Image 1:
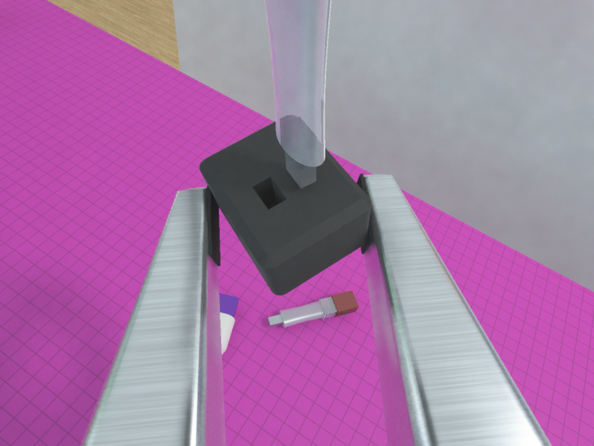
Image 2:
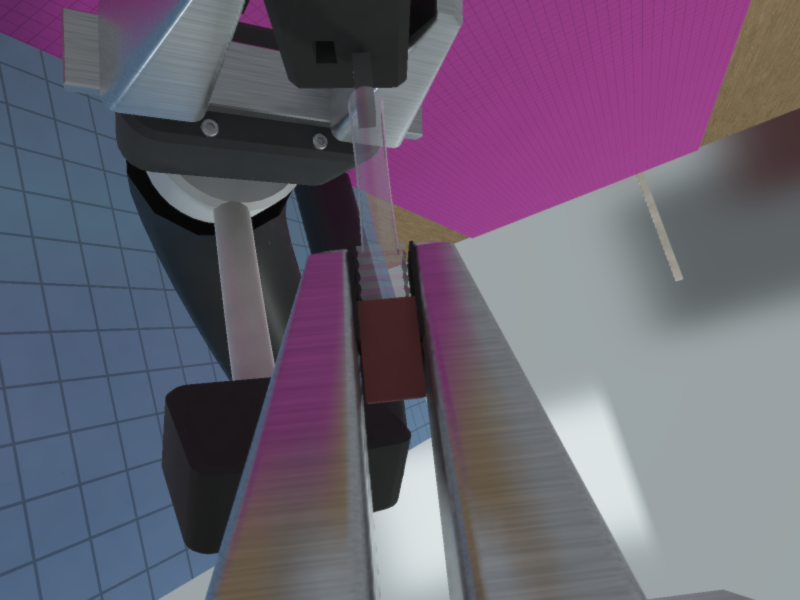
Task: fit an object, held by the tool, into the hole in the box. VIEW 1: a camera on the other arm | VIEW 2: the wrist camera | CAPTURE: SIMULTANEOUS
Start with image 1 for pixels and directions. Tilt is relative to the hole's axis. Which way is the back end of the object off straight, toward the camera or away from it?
Away from the camera, by 2°.
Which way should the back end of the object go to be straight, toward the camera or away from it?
Toward the camera, by 2°.
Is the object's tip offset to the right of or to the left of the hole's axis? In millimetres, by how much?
7.3 mm right
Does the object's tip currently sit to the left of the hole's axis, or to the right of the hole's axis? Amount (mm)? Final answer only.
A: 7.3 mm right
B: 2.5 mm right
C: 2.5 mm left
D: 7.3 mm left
A
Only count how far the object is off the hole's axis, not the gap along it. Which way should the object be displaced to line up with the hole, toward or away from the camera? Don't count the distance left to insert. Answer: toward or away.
toward
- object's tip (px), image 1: (301, 175)
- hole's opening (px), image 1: (269, 192)
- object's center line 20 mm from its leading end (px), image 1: (298, 100)
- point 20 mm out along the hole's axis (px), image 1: (250, 126)
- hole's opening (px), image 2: (324, 52)
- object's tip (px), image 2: (361, 62)
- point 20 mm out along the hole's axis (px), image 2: (323, 143)
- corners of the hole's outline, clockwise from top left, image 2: (311, 41), (333, 41), (337, 63), (315, 63)
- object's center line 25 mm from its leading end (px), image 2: (372, 174)
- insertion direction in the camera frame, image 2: [-0.02, -0.98, 0.19]
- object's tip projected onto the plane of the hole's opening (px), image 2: (361, 56)
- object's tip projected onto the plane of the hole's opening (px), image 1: (301, 179)
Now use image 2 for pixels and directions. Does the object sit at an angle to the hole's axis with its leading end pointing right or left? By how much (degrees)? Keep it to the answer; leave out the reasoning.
5° left
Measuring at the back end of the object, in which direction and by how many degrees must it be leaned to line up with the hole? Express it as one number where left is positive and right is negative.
+5°
